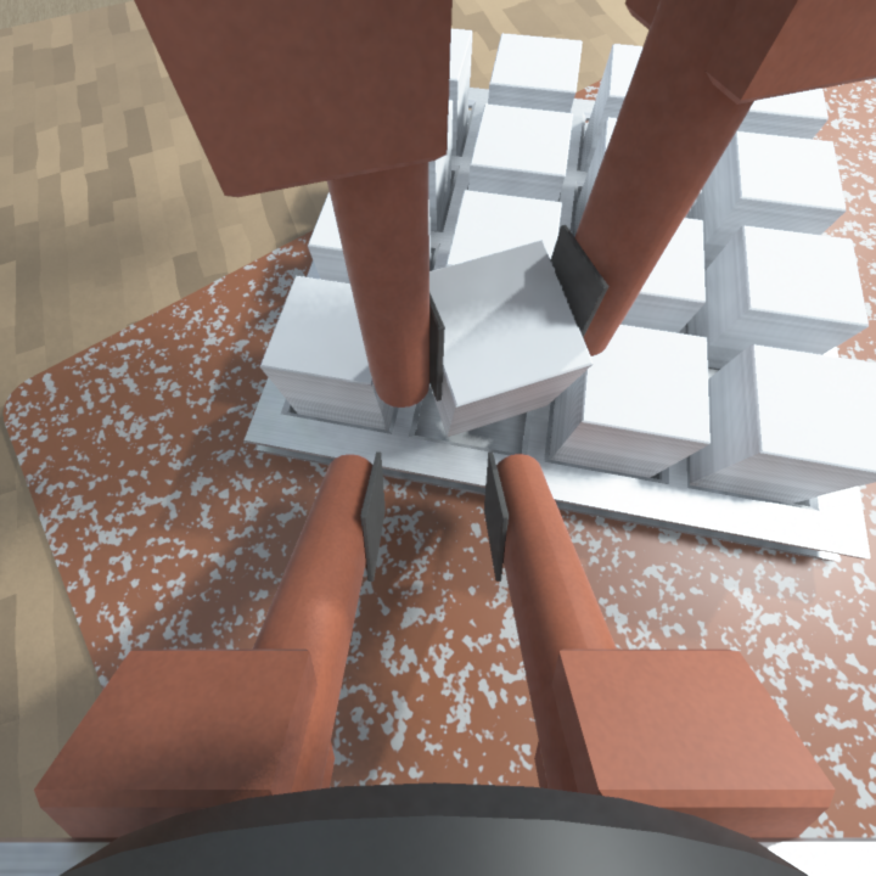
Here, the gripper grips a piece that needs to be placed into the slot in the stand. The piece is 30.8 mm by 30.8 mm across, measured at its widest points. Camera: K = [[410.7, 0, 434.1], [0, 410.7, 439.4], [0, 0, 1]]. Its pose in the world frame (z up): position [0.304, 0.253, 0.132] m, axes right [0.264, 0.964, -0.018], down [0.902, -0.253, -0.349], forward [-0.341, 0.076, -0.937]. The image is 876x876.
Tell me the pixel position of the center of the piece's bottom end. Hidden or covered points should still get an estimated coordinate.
(479, 373)
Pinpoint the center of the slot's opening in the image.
(476, 395)
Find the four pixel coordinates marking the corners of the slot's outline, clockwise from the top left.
(435, 342), (534, 358), (522, 453), (414, 433)
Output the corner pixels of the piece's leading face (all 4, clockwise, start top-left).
(416, 342), (510, 315), (544, 405), (448, 435)
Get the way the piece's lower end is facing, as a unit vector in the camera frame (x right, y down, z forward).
[-0.02, 0.18, 0.98]
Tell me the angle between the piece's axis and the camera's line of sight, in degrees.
21 deg
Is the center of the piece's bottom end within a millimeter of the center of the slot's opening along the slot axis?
no
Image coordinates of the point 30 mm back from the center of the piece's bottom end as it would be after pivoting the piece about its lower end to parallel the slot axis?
(491, 308)
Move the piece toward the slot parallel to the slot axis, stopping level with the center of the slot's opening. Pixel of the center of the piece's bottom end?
(476, 392)
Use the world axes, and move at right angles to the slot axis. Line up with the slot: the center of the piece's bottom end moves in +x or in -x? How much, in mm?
+x, 1.0 mm
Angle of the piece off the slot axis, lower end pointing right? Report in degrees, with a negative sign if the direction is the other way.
-4
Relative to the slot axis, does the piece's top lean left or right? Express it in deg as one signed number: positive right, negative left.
4
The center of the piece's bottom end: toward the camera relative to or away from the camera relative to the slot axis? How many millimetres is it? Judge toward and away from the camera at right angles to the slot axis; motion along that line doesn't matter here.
away, 1.1 mm
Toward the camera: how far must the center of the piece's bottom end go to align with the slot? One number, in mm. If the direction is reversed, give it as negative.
1.1
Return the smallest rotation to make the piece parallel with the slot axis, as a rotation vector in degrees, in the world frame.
[-1, -10, 0]
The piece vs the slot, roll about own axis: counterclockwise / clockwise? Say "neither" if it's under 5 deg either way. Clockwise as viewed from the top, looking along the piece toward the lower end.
counterclockwise
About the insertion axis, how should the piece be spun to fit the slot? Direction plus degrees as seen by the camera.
CW 29°
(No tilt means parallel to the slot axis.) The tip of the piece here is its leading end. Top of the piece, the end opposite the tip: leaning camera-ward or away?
Camera-ward
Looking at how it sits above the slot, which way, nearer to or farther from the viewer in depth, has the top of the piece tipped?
Toward the viewer
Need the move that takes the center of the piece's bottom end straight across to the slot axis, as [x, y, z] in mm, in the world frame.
[1.0, -0.4, 0.0]
